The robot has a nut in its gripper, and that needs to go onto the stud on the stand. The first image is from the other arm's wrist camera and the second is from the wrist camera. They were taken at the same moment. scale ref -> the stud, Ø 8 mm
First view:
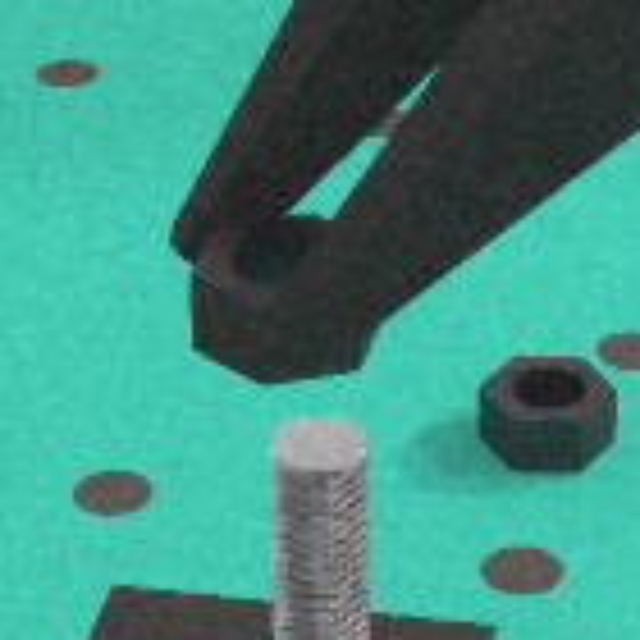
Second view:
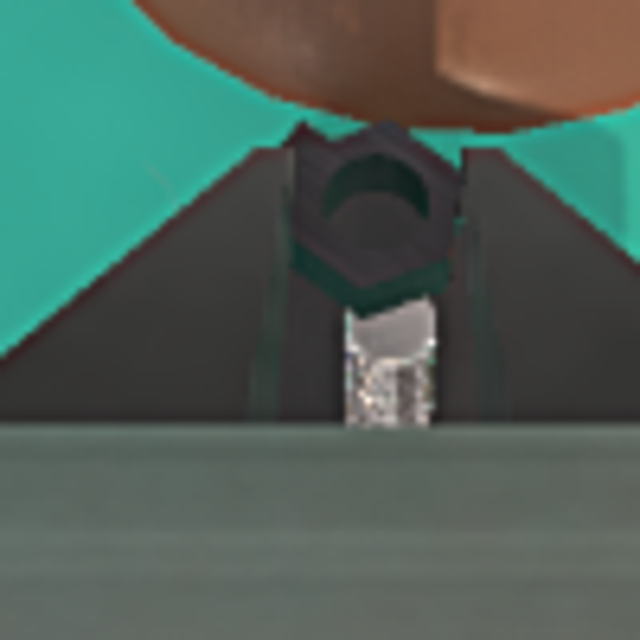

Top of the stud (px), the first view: [318, 441]
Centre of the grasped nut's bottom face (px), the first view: [288, 338]
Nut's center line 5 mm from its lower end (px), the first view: [287, 280]
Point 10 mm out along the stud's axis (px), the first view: [316, 331]
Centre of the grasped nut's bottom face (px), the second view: [375, 238]
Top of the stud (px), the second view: [391, 322]
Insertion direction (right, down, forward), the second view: [-0.01, 0.46, 0.89]
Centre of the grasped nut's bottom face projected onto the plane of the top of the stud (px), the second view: [375, 290]
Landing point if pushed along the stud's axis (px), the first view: [291, 458]
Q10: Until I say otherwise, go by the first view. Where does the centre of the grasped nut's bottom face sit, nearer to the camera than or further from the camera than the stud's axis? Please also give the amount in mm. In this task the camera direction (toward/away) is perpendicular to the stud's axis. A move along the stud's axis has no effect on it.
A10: 2.4 mm nearer
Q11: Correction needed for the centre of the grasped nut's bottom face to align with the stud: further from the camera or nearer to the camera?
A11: Further
